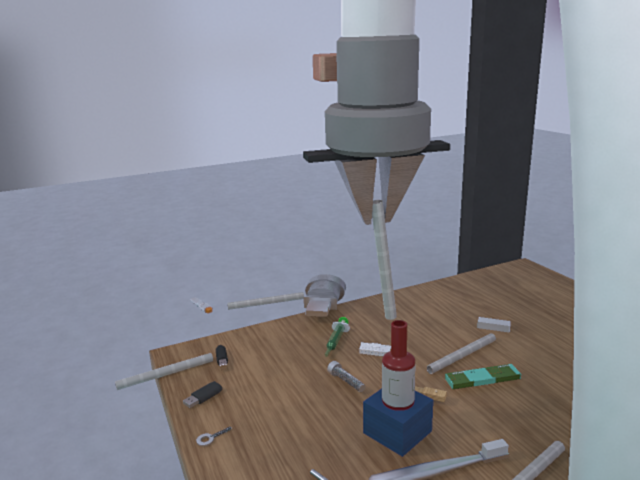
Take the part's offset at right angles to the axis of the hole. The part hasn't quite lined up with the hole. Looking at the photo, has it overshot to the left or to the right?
It has overshot to the left.

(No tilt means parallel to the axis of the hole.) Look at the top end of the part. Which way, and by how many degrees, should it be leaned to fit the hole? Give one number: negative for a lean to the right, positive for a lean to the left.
-7°

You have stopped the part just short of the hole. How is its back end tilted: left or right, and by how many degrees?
Left, 7°

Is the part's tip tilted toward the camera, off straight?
No.

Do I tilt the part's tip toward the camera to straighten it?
Yes.

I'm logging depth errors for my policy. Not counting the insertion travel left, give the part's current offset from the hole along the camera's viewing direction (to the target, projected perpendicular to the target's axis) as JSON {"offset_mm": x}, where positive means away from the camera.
{"offset_mm": 8}
